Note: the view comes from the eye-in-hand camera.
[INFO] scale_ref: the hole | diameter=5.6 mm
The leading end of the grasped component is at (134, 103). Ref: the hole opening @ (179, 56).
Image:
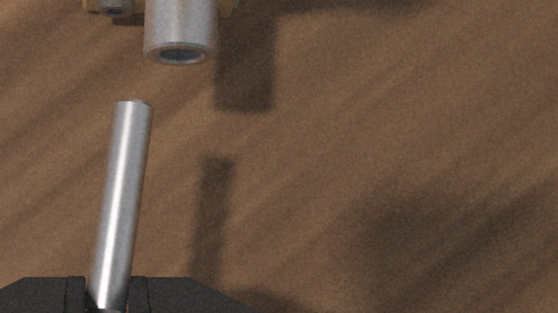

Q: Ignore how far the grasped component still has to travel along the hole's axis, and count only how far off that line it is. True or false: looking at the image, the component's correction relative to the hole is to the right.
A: True
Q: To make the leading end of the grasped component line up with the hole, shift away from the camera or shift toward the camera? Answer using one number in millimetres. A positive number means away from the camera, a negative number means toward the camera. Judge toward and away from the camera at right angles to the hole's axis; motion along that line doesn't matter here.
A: 5.4
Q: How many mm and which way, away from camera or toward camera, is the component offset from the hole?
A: 5.4 mm toward the camera.
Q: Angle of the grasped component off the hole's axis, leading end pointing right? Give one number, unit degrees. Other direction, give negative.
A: 5
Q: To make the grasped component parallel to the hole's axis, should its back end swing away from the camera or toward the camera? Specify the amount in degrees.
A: 0°
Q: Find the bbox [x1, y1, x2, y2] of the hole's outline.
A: [157, 49, 201, 62]
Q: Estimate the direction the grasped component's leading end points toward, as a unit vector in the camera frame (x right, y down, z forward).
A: [0.14, -0.99, 0.06]
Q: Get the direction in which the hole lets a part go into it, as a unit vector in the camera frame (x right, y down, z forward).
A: [0.05, -1.00, 0.06]
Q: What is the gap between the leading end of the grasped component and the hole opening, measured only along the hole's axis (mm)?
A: 7.6 mm
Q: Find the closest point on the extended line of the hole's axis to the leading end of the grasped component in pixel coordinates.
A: (176, 115)
